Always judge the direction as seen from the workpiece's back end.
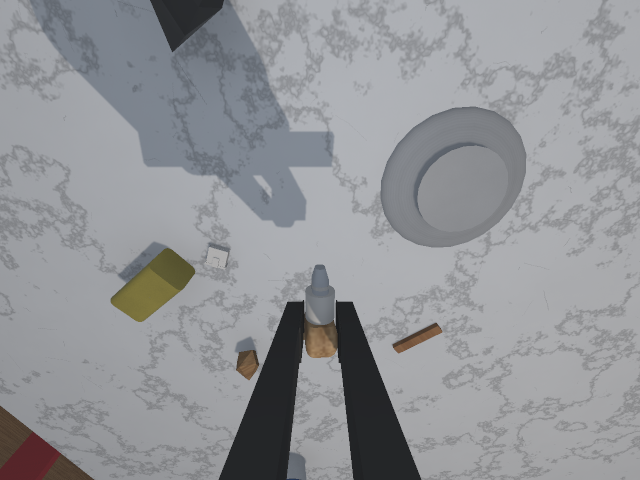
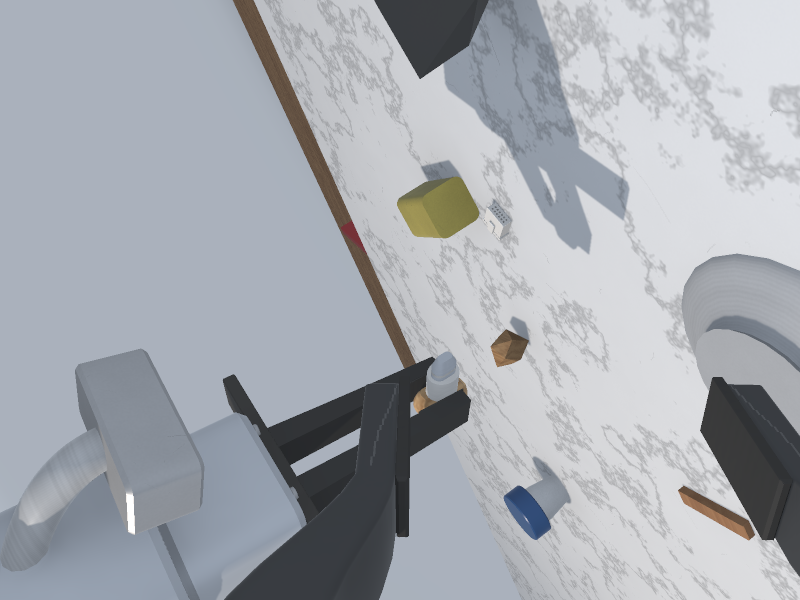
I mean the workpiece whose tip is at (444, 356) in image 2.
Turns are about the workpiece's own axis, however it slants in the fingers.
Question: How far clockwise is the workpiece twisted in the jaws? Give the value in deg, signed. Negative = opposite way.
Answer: 5
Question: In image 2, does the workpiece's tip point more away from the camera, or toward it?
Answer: Toward
